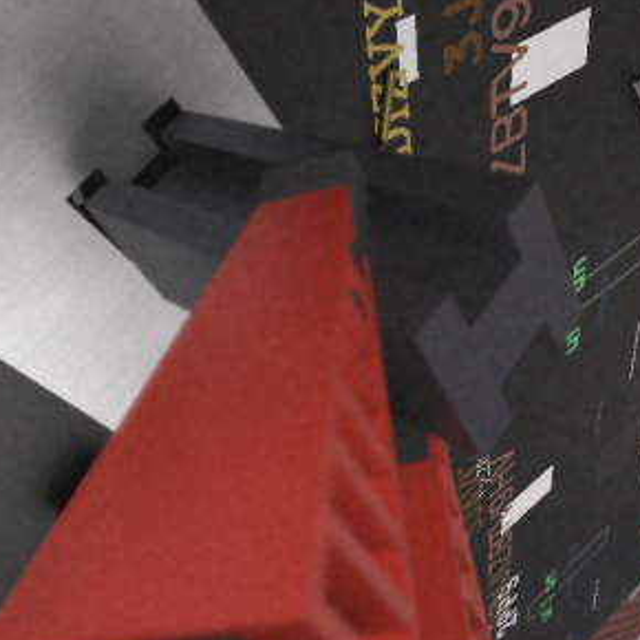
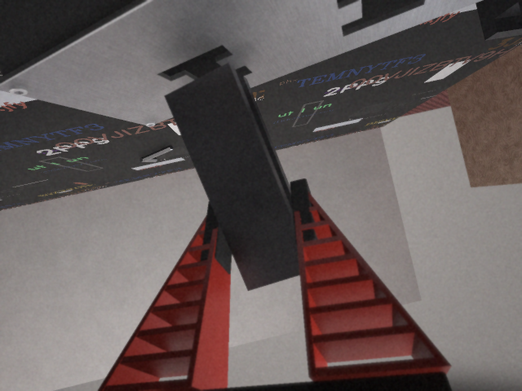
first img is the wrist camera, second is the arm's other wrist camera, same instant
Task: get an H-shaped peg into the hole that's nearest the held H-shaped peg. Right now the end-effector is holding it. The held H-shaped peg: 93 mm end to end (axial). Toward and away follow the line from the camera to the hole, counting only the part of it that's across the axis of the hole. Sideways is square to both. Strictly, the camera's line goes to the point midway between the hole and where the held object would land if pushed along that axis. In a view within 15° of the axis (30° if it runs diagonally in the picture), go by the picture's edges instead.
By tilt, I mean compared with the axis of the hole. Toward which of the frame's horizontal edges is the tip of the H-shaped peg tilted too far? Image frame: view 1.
Toward the bottom edge
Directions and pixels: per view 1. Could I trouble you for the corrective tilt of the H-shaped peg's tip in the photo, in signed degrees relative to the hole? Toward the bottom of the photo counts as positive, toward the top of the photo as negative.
-10°
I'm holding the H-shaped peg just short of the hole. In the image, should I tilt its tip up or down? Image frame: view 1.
Up
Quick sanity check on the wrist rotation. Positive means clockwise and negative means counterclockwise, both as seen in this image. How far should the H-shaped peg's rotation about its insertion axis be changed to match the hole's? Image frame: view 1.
-7°
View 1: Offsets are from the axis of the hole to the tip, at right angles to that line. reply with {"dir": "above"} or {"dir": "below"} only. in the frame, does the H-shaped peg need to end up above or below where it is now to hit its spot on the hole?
{"dir": "above"}
